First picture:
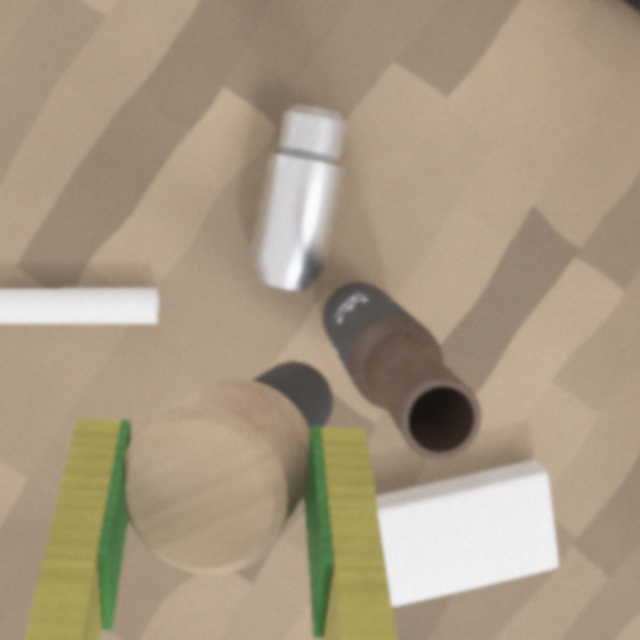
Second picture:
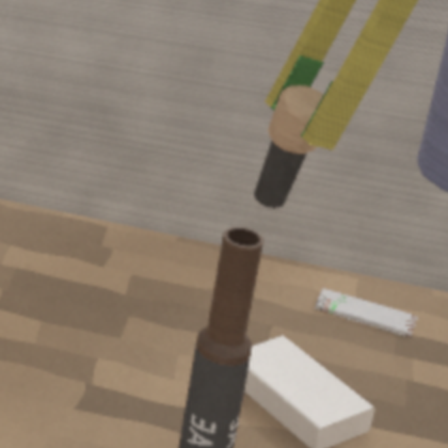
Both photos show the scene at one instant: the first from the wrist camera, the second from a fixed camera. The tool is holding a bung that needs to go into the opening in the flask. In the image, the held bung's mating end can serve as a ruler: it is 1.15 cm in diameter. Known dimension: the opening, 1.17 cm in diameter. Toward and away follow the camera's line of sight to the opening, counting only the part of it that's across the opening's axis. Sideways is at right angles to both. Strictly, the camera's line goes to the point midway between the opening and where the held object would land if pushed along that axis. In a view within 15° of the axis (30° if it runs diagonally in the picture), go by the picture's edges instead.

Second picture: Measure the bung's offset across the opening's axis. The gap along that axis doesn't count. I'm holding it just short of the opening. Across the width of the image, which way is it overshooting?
To the right.
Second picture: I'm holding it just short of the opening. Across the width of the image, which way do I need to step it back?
To the left.
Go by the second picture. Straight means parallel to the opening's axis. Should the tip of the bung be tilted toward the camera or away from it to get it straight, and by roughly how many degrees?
Toward the camera, 13°
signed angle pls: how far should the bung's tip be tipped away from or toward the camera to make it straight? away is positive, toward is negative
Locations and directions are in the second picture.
-13°
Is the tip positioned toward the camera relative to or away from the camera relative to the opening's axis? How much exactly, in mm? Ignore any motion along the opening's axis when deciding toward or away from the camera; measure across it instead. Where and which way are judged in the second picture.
toward, 29.3 mm
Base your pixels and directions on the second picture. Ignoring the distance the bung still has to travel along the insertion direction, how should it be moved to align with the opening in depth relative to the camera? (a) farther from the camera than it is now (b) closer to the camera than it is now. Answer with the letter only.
a
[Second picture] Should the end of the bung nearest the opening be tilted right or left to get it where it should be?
right
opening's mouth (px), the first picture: (441, 419)
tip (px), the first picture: (294, 400)
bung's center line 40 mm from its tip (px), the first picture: (208, 485)
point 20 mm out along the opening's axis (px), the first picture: (467, 452)
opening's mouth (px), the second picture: (243, 237)
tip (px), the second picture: (269, 196)
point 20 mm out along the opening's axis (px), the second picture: (251, 189)
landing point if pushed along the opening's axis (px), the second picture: (253, 284)
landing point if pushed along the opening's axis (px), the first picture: (281, 351)
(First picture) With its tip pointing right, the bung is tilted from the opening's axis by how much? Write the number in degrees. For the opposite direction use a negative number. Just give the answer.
15
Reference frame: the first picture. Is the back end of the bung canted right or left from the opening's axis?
left
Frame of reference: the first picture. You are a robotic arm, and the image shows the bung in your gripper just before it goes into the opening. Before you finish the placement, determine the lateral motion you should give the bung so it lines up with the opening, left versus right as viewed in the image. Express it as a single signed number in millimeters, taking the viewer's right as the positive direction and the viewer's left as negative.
+27.7 mm
